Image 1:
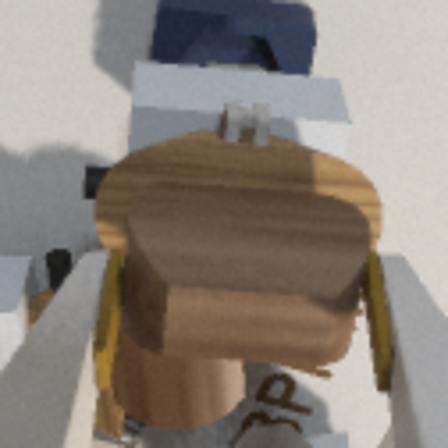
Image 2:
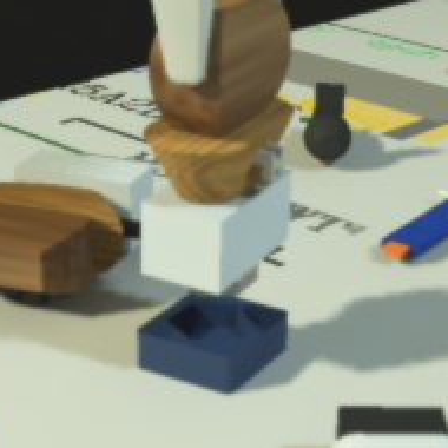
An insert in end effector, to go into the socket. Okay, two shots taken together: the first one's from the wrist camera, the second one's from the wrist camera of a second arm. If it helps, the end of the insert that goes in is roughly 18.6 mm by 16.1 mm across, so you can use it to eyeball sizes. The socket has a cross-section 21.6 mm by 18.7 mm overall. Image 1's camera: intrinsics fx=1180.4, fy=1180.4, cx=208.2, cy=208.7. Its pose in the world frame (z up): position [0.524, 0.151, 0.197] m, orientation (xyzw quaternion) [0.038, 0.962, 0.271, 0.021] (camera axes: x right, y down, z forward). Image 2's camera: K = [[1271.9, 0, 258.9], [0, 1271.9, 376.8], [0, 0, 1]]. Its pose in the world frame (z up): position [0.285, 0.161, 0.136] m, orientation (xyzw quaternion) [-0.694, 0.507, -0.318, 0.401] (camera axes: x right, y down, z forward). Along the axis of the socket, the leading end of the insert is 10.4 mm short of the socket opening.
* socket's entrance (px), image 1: [228, 82]
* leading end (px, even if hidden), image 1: [230, 106]
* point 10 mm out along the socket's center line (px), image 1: [227, 108]
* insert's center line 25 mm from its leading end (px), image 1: [235, 178]
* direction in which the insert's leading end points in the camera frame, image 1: [-0.02, -0.50, 0.86]
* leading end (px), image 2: [216, 279]
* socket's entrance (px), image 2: [214, 320]
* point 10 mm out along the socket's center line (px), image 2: [214, 280]
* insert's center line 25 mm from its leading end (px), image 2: [219, 174]
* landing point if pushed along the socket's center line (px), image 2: [215, 321]
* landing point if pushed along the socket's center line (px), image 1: [230, 80]

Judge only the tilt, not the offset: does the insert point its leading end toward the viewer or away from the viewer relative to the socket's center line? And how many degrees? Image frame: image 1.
away, 1°

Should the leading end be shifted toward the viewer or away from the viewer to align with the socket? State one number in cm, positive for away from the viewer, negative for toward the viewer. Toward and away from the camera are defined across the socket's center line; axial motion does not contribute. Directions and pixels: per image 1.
+0.05
